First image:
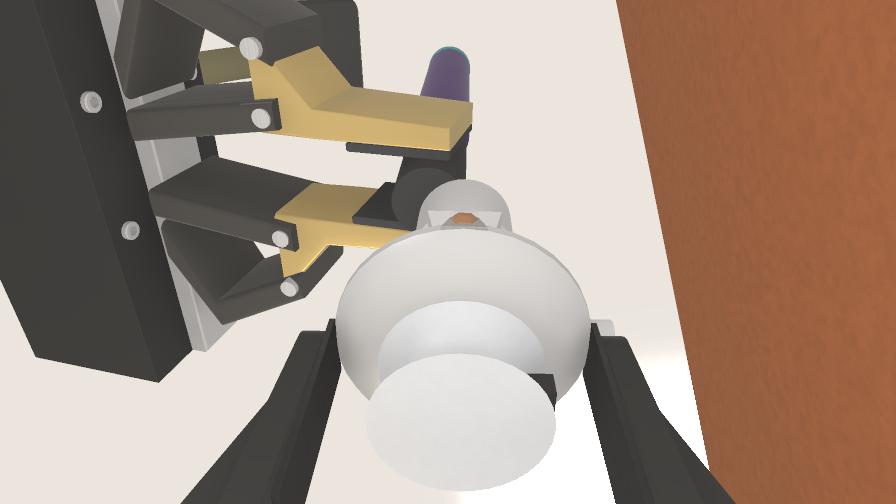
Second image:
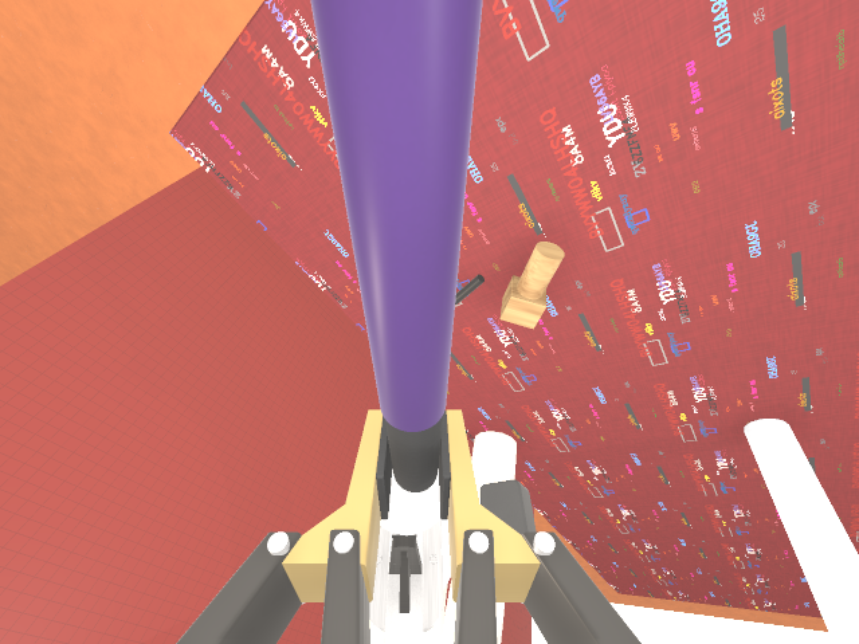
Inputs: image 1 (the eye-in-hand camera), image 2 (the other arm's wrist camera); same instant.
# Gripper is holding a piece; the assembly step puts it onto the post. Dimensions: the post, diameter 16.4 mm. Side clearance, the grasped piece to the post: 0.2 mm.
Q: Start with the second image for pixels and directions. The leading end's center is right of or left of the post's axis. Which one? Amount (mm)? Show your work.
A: Leading end at (404, 448), post at (415, 469)
Gap along the axis ≈ 0.2 mm
Pushed straight on, it lands at (404, 448)
Its miss has a component of 9.9 px left
Scale that way ≈ 2.67 px/mm
Offset = 9.9 / 2.67 = 3.7 mm
Final answer: 3.7 mm left
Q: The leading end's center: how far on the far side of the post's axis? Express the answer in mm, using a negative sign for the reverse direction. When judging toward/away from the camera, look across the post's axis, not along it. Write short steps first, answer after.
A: The second image: leading end at (404, 448), post at (415, 469)
The first image: leading end at (464, 221), post at (428, 202)
Let g be the gap along the axis, d the offset away from the second image's camera, and s the offset to the right in the second image
s ≈ -3.7 mm
In the second image it looks -7.6 mm out along the axis: 0.36 g - 0.93 d - 0.03 s = -7.6
In the first image it looks 2.9 mm out along the axis: 0.42 g - 0.06 d - 0.91 s = 2.9
Solving: g = 0.1 mm, d = 8.3 mm
Final answer: +8.3
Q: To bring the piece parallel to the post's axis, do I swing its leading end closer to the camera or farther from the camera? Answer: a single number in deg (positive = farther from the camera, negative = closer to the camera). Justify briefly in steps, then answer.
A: Leading end at (404, 448)
50 mm back along its center line: (408, 492)
If it were straight, that would be at (408, 492)
The difference has a component of 0.0 px closer to the camera
At about 2.14 px/mm, that's 0.0 / 2.14 = 0.0 mm
Its tail end leans asin(0.0 / 50) = 0° that way
Final answer: 0
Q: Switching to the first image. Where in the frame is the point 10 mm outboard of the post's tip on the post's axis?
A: (425, 222)
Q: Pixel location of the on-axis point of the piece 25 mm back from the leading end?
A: (463, 281)
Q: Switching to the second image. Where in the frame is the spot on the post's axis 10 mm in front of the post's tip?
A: (416, 479)
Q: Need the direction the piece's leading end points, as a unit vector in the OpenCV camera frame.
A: [0.00, -0.67, -0.74]
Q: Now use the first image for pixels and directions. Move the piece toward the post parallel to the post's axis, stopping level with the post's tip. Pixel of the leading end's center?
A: (464, 221)
